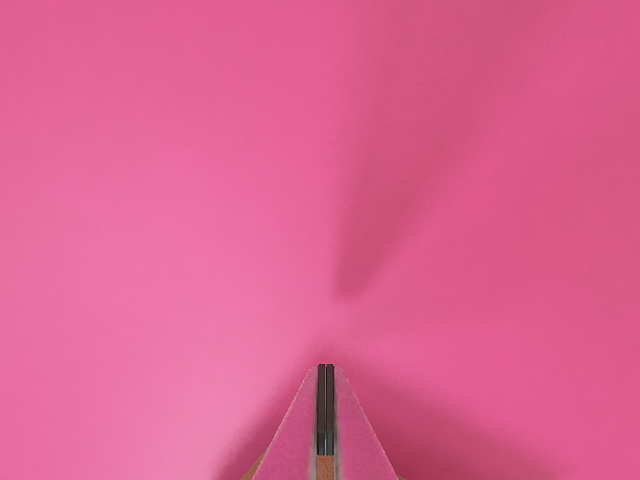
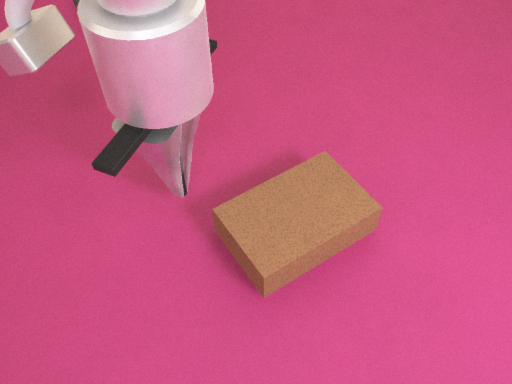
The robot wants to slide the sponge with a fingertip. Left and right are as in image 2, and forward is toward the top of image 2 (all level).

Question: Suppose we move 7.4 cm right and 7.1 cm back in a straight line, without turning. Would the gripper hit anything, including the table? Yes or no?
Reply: Yes
